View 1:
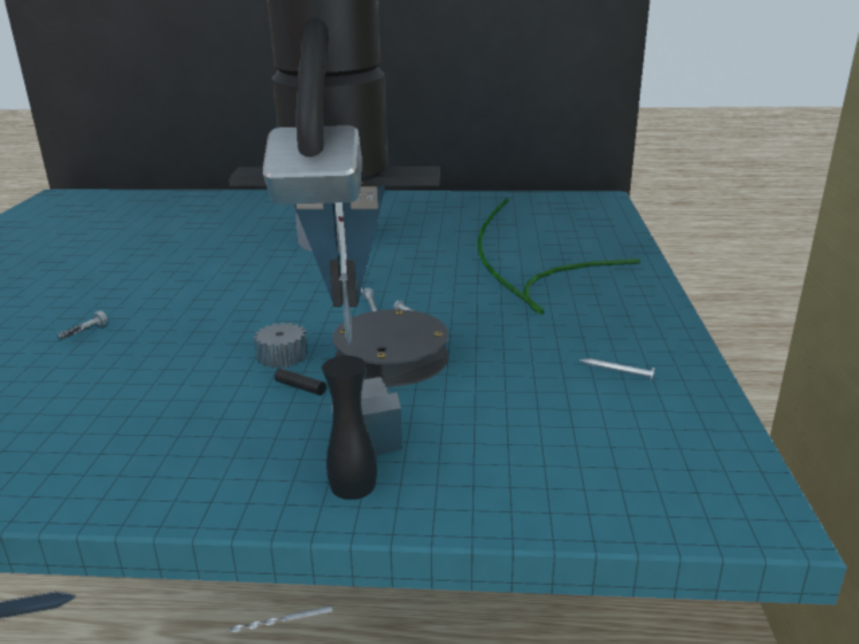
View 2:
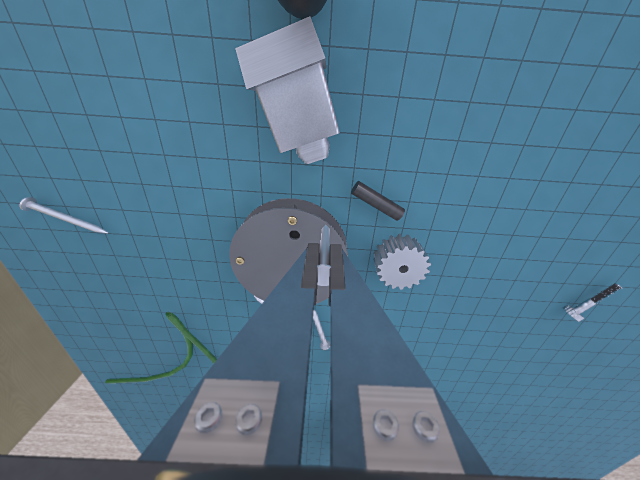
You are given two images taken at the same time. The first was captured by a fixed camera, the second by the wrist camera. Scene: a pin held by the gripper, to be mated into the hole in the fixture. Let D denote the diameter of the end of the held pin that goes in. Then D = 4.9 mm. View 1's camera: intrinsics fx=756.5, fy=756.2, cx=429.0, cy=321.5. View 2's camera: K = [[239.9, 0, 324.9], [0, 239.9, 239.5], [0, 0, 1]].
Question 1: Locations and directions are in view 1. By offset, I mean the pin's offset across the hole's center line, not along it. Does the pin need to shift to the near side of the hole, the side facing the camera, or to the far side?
far
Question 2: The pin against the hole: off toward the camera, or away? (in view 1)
toward the camera
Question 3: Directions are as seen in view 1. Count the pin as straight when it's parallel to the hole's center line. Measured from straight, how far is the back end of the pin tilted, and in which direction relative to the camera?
2°, toward the camera
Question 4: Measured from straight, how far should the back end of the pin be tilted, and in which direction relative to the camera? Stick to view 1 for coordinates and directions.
2°, away from the camera
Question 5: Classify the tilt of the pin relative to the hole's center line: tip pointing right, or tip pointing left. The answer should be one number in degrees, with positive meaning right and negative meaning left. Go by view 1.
0
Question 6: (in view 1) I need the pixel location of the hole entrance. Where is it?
[381, 349]
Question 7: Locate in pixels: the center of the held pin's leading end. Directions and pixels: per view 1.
[349, 345]
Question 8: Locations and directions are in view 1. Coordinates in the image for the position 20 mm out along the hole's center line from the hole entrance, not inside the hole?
[380, 324]
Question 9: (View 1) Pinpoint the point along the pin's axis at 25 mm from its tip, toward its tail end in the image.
[346, 314]
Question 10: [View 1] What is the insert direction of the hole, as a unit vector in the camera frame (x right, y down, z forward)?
[0.02, 0.90, 0.44]
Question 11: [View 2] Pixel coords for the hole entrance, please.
[294, 235]
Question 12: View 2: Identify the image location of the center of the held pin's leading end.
[325, 225]
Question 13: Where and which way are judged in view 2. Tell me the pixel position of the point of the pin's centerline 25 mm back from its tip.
[324, 243]
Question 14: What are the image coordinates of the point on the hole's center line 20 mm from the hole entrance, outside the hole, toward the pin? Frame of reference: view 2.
[290, 250]
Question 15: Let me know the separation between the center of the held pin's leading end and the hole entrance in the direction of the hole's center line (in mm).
10.5
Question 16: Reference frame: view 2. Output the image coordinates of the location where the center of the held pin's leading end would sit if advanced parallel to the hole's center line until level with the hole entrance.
[326, 218]
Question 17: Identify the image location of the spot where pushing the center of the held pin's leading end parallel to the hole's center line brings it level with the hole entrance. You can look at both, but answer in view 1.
[350, 357]
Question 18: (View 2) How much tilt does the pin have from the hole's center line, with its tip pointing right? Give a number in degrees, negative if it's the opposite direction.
0
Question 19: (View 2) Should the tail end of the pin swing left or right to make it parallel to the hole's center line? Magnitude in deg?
0°
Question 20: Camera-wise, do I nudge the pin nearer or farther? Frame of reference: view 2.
farther
